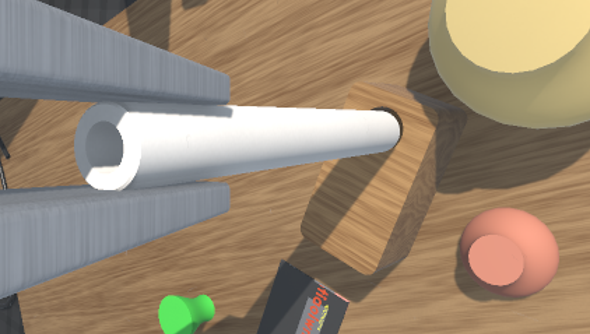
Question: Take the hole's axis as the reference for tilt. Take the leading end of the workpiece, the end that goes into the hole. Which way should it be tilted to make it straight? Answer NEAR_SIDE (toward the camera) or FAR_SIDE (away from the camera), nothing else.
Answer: NEAR_SIDE

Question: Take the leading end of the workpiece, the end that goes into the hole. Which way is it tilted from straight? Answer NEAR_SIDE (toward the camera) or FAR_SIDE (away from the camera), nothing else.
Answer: FAR_SIDE

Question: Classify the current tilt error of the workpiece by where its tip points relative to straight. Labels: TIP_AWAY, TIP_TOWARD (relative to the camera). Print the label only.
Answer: TIP_AWAY

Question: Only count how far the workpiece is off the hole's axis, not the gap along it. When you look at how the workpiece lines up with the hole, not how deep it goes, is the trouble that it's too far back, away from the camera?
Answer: No

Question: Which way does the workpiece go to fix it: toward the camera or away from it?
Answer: Away from the camera, 1.5 mm.

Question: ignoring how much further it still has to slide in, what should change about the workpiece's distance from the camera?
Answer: make it farther

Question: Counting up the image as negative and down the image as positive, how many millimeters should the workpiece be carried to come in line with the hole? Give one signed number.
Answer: -0.8 mm
